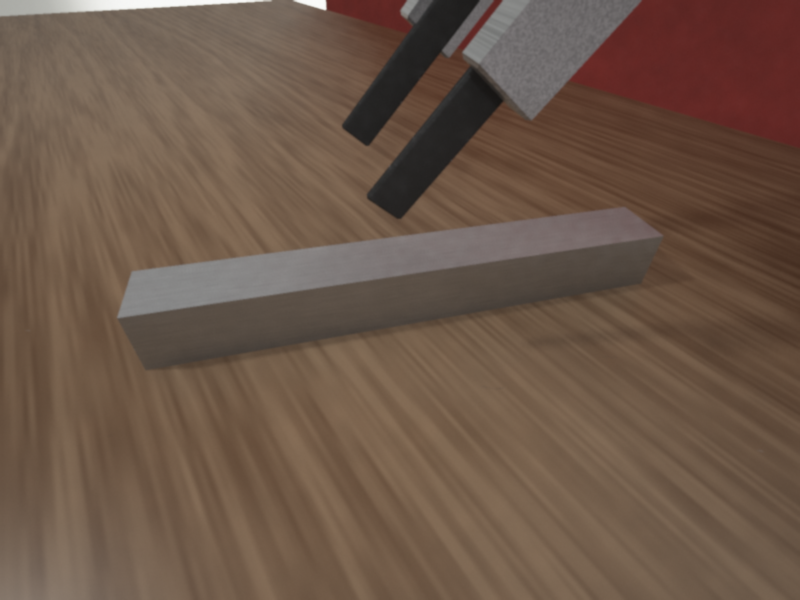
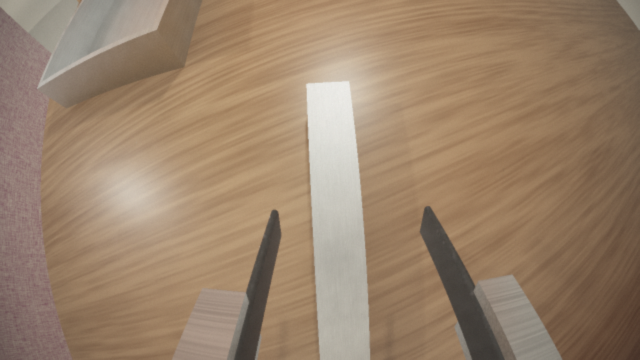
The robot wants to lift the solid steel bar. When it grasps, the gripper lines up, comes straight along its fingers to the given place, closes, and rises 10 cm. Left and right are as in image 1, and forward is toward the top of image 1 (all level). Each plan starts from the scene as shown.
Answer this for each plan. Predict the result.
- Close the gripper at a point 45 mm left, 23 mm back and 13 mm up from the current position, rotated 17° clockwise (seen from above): The fingers miss it, and close on air.
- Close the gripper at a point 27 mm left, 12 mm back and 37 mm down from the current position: It slips out as the fingers close.
